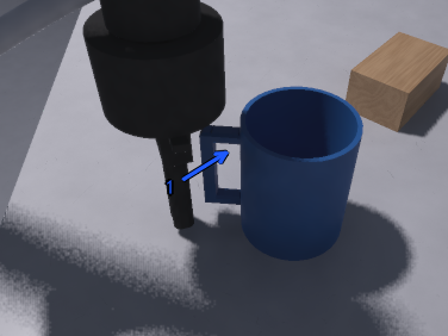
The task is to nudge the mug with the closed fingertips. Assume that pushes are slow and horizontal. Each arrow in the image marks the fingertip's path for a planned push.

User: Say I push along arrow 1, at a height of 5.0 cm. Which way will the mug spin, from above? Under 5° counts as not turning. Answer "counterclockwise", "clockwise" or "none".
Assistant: clockwise

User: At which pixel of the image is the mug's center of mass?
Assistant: [286, 181]

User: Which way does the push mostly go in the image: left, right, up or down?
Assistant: right

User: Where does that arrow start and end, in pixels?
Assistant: From [183, 179] to [226, 152]
